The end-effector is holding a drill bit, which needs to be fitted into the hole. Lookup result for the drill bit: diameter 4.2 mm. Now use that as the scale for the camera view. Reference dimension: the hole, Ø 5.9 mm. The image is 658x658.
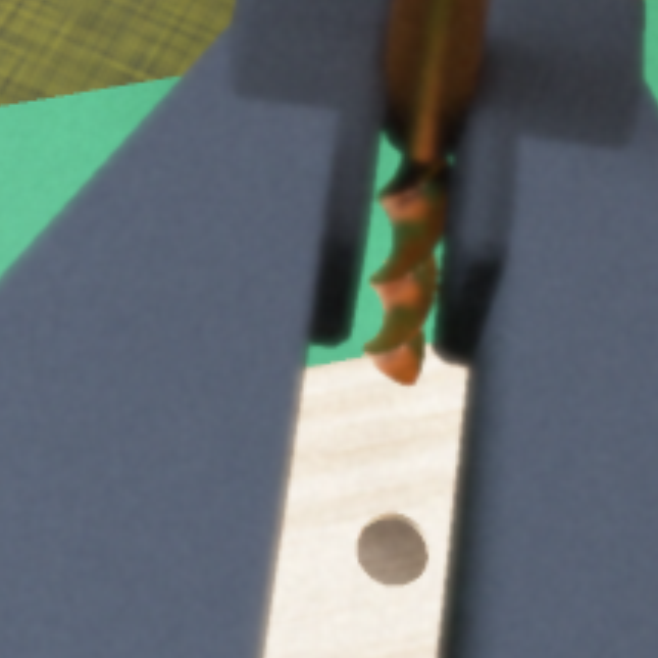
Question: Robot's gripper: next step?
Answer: Tilt the drill bit's upper end 2 degrees right, pivoting on its leading end. Shift the drill bit 3.8 mm right and 4.7 mm closer to the camera. Then push it straight in.
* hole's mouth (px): (393, 549)
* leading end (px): (391, 364)
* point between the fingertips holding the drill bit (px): (431, 36)
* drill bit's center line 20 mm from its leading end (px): (410, 224)
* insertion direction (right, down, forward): [-0.02, 0.48, 0.87]
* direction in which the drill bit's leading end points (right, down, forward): [0.02, 0.49, 0.87]
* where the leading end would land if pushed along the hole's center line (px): (363, 479)
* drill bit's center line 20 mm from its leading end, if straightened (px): (425, 227)
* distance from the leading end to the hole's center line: 6.0 mm
